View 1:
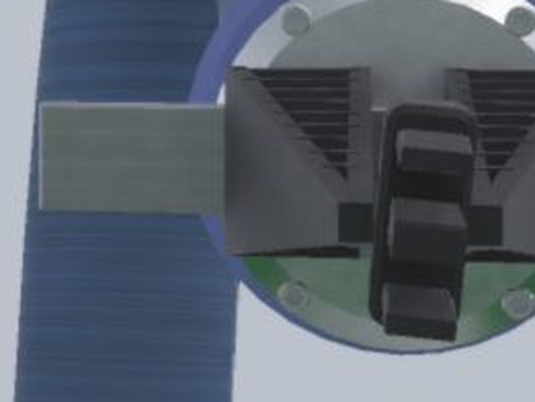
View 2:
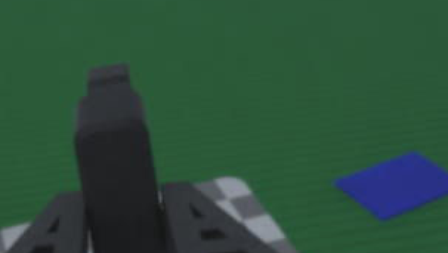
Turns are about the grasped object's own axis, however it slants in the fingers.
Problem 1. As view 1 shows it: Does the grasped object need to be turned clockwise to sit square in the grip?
no
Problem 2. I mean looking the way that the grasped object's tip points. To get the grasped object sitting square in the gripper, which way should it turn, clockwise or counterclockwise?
clockwise
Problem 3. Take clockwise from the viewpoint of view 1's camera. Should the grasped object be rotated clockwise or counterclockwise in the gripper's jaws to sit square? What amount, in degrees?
counterclockwise, 5°
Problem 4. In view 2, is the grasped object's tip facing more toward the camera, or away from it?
away
